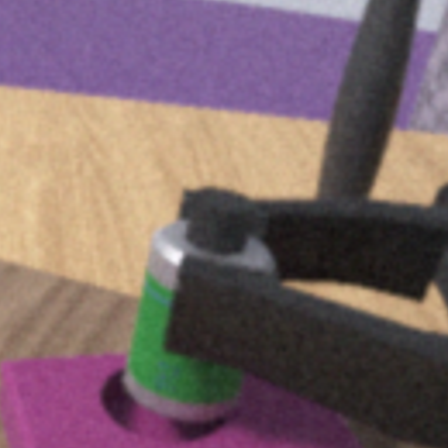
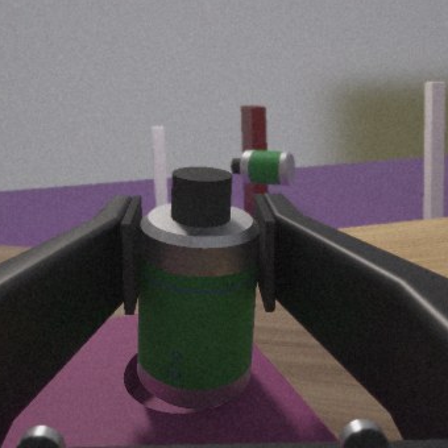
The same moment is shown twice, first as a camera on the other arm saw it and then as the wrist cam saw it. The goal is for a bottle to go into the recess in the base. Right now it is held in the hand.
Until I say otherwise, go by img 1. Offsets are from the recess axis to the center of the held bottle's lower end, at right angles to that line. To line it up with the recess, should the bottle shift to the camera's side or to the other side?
the camera's side
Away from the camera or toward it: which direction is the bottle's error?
Away from the camera.
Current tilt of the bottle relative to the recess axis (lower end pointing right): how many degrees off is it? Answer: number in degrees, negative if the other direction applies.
-2
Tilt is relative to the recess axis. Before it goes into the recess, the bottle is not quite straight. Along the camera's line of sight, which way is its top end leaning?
Away from the camera
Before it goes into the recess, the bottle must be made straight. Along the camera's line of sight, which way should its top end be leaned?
Toward the camera
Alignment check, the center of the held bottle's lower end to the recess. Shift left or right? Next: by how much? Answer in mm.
left, 3.6 mm
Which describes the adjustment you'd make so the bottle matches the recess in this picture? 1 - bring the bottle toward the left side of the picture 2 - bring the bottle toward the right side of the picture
1
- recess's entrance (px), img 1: (165, 400)
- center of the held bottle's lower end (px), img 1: (180, 392)
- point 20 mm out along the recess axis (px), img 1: (176, 340)
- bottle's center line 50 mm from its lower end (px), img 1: (218, 227)
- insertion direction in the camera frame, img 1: [-0.18, 0.81, 0.55]
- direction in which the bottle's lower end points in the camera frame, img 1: [-0.23, 0.85, 0.47]
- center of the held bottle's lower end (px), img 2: (193, 372)
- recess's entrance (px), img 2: (186, 369)
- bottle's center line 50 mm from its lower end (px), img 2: (201, 202)
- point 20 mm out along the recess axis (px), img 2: (183, 303)
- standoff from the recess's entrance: 1.4 mm
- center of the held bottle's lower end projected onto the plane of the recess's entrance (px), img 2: (194, 377)
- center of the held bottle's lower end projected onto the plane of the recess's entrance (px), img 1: (179, 396)
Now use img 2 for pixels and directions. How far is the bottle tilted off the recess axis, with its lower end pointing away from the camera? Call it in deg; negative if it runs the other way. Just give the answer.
3
